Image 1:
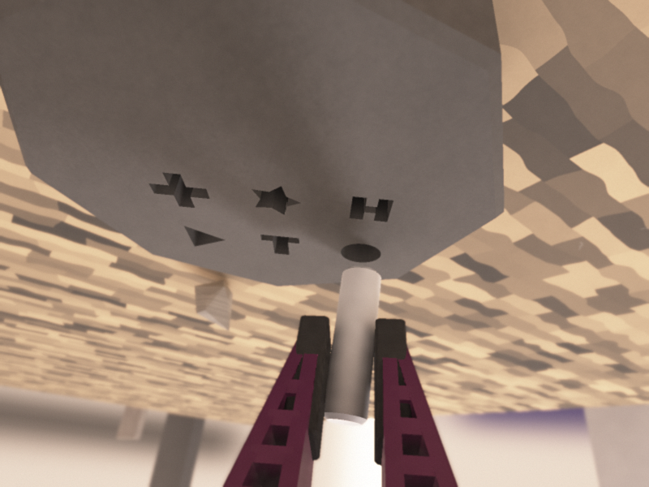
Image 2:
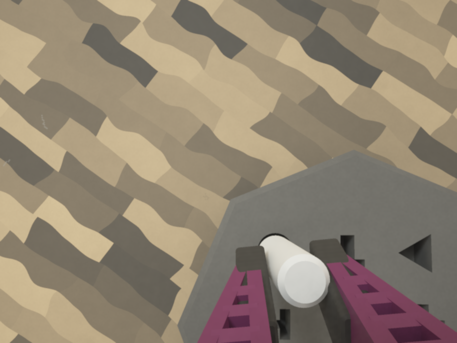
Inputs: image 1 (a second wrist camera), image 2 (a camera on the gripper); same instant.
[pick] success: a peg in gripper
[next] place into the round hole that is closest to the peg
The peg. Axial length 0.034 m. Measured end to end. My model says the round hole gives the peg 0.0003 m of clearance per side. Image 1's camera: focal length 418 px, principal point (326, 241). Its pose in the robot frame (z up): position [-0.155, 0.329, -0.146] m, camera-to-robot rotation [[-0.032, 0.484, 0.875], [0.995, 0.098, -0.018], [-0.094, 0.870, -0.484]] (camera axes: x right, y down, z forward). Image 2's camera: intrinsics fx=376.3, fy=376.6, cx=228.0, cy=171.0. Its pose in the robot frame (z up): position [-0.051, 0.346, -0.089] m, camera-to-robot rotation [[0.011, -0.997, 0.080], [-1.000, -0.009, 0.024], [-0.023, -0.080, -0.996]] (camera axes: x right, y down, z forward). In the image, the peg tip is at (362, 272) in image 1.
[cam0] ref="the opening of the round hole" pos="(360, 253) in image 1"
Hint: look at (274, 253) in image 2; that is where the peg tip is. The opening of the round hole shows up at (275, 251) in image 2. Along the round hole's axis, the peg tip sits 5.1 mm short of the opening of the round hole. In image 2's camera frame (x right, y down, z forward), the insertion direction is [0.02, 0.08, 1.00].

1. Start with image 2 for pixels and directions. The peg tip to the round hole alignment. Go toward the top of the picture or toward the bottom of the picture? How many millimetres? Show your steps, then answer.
Leading end at (274, 253), round hole at (275, 251)
Gap along the axis ≈ 5.1 mm
Pushed straight in, it lands at (273, 250)
Its miss has a component of 0.5 px toward the top of the picture
Scale that way ≈ 3.68 px/mm
Offset = 0.5 / 3.68 = 0.1 mm
Answer: down, 0.1 mm
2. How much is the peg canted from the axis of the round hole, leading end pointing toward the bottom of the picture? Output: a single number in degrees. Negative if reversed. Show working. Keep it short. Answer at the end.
Leading end at (274, 253)
30 mm back along its center line: (300, 277)
If it were straight, that would be at (291, 275)
The difference has a component of 2.3 px toward the bottom of the picture
At about 5.59 px/mm, that's 2.3 / 5.59 = 0.4 mm
Its back end leans asin(0.4 / 30) = 1° that way, so its leading end points toward the top of the picture
Answer: -1
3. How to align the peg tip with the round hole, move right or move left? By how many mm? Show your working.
Leading end at (274, 253), round hole at (275, 251)
Gap along the axis ≈ 5.1 mm
Pushed straight in, it lands at (273, 250)
Its miss has a component of 2.3 px left
Scale that way ≈ 3.64 px/mm
Offset = 2.3 / 3.64 = 0.6 mm
Answer: right, 0.6 mm
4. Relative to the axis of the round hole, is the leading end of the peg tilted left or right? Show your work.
Leading end at (274, 253)
30 mm back along its center line: (300, 277)
If it were straight, that would be at (291, 275)
The difference has a component of 9.2 px right
At about 5.5 px/mm, that's 9.2 / 5.5 = 1.7 mm
Its back end leans asin(1.7 / 30) = 3° that way, so its leading end points left
Answer: left
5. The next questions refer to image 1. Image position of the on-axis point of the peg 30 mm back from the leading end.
(346, 403)
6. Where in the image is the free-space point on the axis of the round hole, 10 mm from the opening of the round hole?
(358, 291)
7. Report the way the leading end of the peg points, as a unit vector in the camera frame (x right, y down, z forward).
[0.15, -0.86, 0.49]
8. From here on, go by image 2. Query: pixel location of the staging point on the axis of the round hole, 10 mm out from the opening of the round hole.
(279, 256)
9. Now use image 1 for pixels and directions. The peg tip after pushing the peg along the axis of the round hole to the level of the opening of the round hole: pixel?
(363, 253)
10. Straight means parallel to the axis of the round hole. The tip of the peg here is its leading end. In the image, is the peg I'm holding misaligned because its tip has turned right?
Yes
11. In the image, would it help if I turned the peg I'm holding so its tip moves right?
No
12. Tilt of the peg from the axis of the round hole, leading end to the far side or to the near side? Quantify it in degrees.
far side, 1°
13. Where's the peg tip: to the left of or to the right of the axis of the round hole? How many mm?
right, 0.6 mm
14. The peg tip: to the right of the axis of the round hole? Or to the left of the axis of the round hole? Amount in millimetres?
right, 0.6 mm
